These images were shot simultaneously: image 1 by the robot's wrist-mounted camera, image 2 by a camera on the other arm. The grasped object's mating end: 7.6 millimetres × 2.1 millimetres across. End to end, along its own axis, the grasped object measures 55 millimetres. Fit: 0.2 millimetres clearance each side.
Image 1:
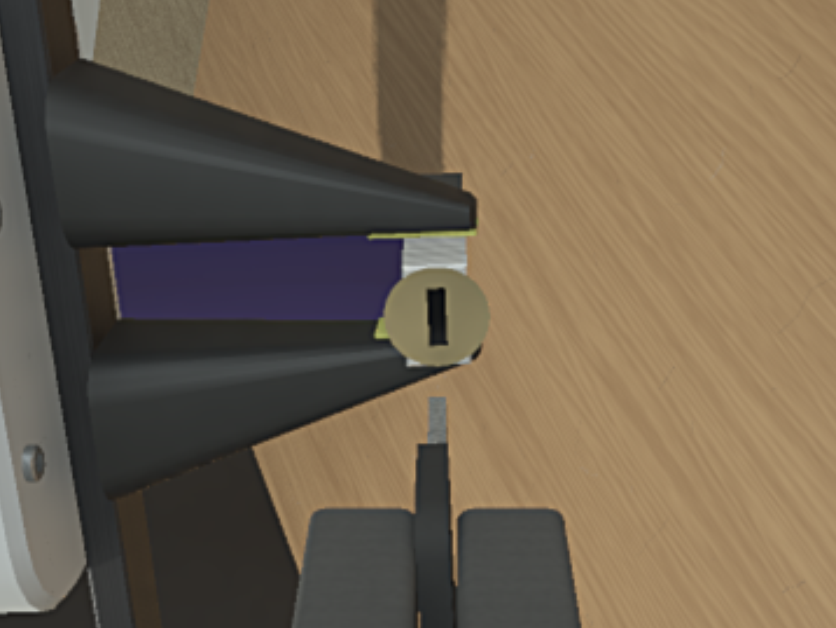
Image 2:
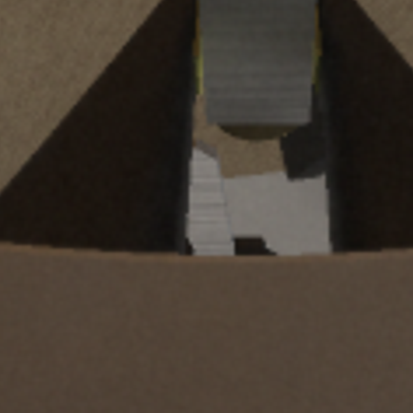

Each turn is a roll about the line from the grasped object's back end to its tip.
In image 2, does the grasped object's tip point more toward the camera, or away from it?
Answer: toward
